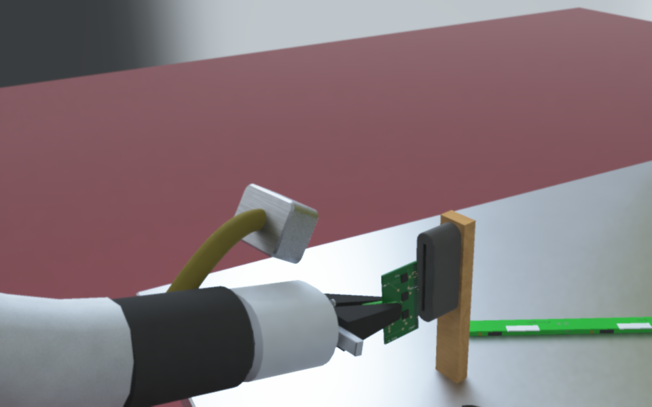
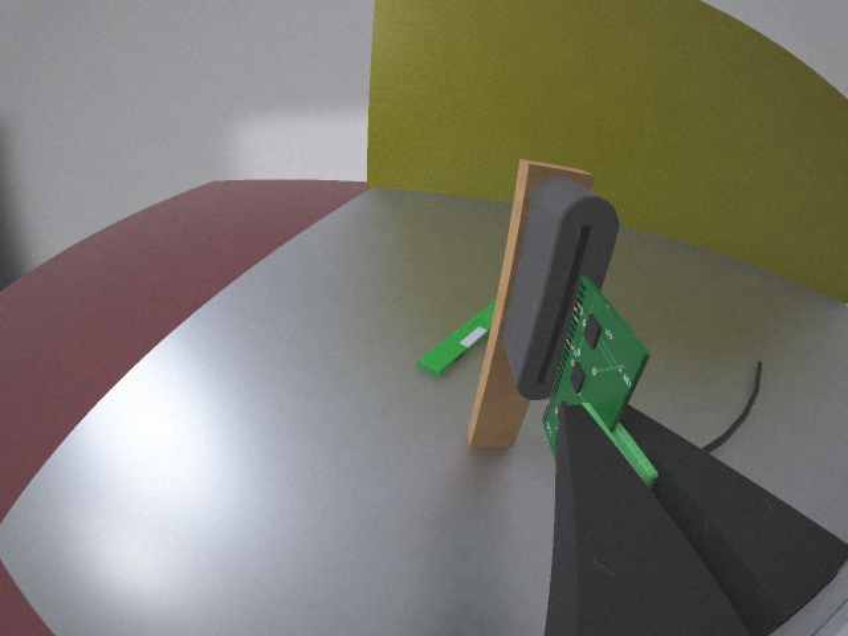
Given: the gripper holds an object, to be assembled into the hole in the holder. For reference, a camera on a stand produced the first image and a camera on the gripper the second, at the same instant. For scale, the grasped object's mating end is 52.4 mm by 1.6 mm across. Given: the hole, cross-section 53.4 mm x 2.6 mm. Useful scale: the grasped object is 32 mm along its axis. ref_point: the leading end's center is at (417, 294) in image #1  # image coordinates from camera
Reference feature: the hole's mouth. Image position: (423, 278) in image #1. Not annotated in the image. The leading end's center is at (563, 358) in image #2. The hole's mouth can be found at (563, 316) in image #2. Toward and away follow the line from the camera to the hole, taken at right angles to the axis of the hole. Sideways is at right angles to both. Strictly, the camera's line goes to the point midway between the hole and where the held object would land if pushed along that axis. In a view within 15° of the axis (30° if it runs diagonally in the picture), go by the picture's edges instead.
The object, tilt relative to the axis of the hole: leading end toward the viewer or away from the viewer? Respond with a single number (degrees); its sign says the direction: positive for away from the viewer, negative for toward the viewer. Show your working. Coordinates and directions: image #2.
Leading end at (563, 358)
10 mm back along its center line: (574, 381)
If it were straight, that would be at (574, 382)
The difference has a component of 0.1 px toward the viewer
At about 2.41 px/mm, that's 0.1 / 2.41 = 0.0 mm
Its back end leans asin(0.0 / 10) = 0° that way
So: 0
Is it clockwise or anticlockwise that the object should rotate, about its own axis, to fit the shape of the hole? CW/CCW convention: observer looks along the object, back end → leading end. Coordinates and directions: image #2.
Clockwise
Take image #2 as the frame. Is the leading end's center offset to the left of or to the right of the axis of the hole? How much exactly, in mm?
Left, 5.7 mm
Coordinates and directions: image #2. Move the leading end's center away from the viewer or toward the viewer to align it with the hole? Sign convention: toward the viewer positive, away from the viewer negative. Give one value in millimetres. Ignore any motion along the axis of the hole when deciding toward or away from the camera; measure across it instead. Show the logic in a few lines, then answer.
Image #2: leading end at (563, 358), hole at (563, 316)
Image #1: leading end at (417, 294), hole at (423, 278)
Let g be the gap along the axis, d the offset away from image #2's camera, and s the offset to the right in image #2
s ≈ -5.7 mm
In image #2 it looks 10.4 mm out along the axis: 0.63 g + 0.77 d + 0.03 s = 10.4
In image #1 it looks 8.4 mm across the axis (down is positive): 1.0 d + 0.01 s = 8.4
Solving: g = 6.4 mm, d = 8.5 mm
So: 8.5
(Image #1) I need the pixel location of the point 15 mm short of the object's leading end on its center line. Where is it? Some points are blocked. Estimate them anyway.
(401, 302)
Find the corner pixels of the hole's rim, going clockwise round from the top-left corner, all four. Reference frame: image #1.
(422, 243), (425, 245), (424, 312), (421, 310)
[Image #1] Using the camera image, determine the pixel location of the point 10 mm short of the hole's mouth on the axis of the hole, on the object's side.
(412, 283)
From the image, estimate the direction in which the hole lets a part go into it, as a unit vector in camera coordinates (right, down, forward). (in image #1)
[0.79, -0.28, 0.54]
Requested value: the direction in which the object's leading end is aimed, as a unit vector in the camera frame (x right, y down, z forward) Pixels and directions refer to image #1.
[0.79, -0.27, 0.55]
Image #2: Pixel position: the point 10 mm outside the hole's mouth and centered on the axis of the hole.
(575, 337)
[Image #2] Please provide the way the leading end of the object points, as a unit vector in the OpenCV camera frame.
[-0.01, -0.53, 0.85]
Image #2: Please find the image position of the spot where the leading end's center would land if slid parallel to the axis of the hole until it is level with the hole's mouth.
(556, 345)
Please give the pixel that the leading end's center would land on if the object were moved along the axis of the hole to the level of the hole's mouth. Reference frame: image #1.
(424, 291)
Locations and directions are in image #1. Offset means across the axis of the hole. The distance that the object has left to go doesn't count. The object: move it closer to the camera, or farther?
Closer
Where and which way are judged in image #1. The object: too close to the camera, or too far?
Too far
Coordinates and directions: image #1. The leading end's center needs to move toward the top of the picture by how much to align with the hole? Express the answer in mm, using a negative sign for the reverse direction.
8.4
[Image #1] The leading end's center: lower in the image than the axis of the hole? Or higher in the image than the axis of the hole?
Lower
